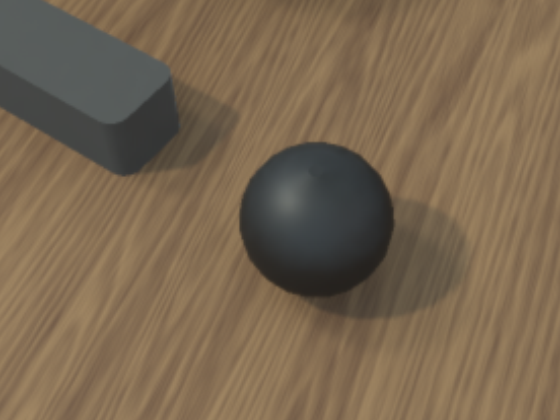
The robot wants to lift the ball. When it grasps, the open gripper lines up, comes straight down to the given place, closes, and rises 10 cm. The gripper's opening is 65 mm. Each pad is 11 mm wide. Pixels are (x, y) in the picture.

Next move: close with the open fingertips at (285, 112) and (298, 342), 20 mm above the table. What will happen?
It's held firmly, and lifts cleanly.
